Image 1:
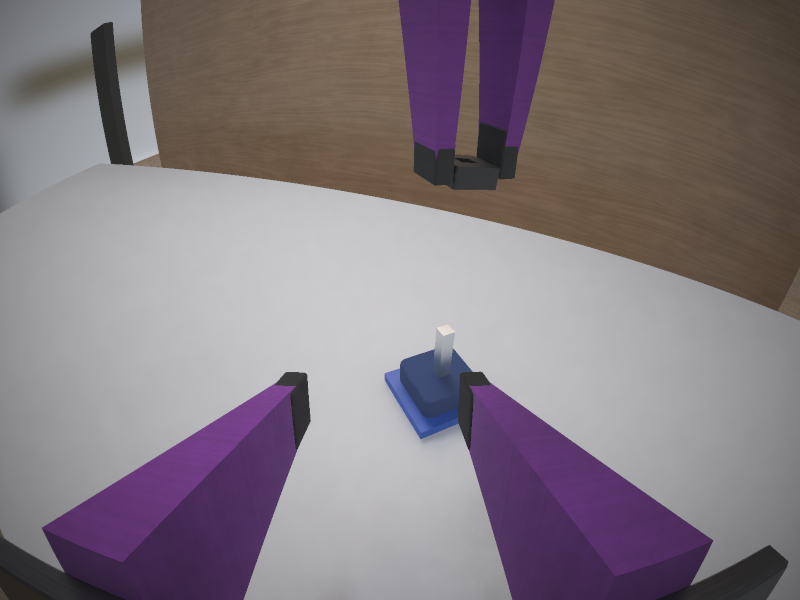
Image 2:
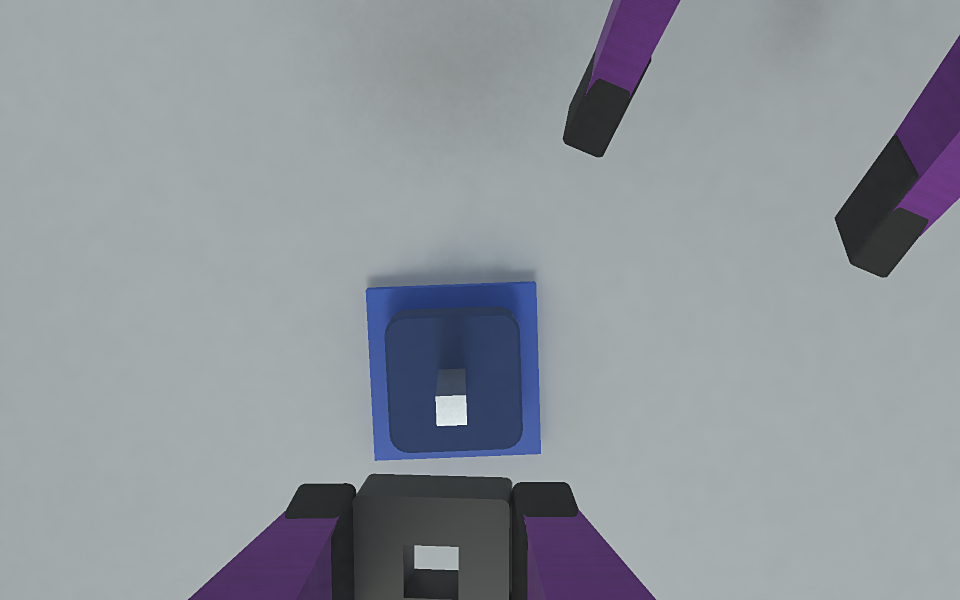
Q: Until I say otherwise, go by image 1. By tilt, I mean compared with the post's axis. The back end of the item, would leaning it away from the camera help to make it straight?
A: No
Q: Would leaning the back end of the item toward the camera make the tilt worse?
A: No
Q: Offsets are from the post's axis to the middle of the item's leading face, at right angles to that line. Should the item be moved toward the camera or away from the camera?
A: toward the camera
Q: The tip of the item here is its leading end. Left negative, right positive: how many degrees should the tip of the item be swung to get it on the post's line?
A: 5°
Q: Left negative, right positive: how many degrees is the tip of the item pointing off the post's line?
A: -5°
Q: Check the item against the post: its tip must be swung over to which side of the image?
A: Right
